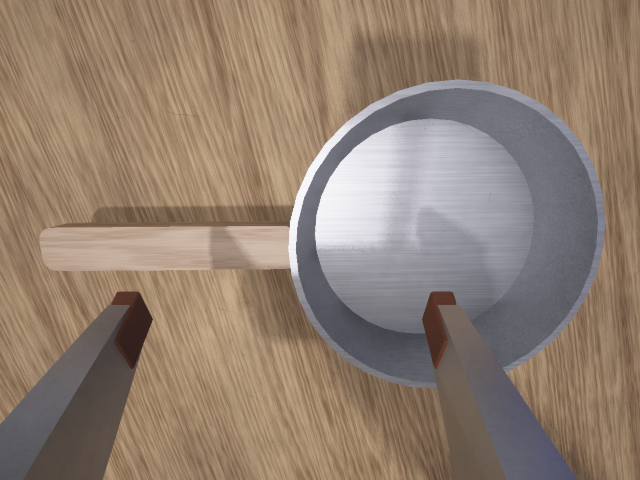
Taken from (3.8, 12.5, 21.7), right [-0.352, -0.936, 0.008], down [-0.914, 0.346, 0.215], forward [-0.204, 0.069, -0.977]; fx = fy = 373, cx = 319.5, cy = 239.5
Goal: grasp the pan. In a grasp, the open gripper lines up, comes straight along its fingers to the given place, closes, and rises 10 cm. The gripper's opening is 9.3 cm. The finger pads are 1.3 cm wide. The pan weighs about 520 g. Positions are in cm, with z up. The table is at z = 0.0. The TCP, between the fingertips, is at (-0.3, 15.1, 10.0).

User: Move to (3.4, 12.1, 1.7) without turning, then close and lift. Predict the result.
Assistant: It swings in the fingers, since they grip too far from its center of mass.
